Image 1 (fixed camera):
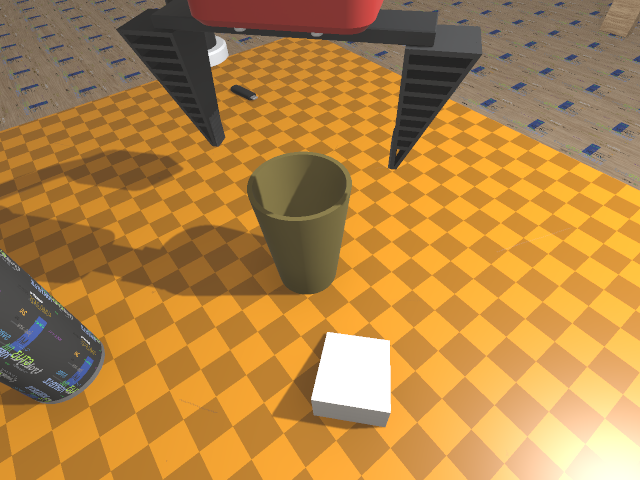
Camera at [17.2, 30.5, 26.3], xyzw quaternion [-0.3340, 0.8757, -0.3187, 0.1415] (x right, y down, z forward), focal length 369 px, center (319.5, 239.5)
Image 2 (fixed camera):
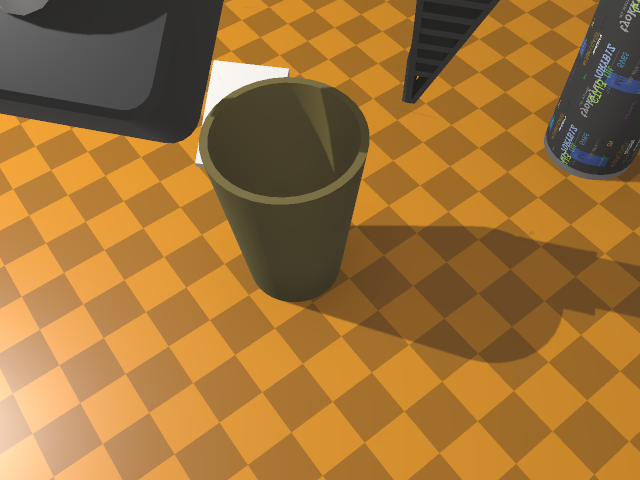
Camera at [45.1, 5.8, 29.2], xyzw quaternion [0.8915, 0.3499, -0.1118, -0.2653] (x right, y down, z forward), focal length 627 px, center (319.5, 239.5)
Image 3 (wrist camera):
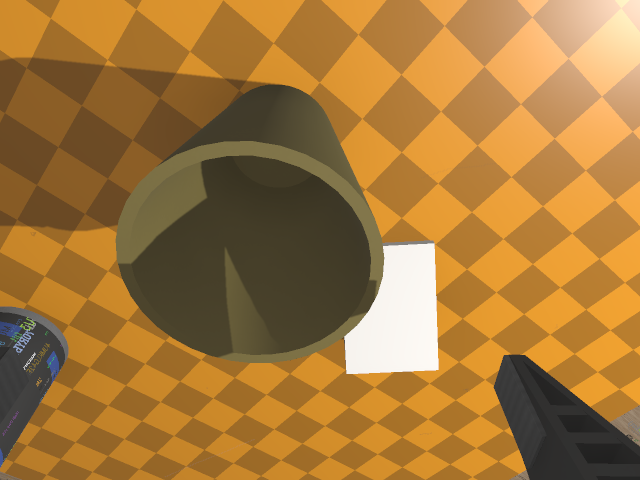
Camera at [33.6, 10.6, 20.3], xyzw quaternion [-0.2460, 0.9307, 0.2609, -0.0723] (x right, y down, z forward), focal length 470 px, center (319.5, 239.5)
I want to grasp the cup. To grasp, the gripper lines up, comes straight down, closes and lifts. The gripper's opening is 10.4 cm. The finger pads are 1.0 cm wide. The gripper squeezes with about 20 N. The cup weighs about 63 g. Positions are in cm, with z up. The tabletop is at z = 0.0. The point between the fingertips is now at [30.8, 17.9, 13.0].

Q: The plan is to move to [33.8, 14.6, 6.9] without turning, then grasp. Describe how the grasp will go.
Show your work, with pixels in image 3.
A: Open fingertips: [55, 90] and [426, 99]
Their height above the table: 6.9 cm
Way in: clear.
The fingers overlap it by 3.1 cm from their tips.
They only catch its edge, so the first finger pushes it aside.
Answer: A finger catches its edge, and pushes it aside.
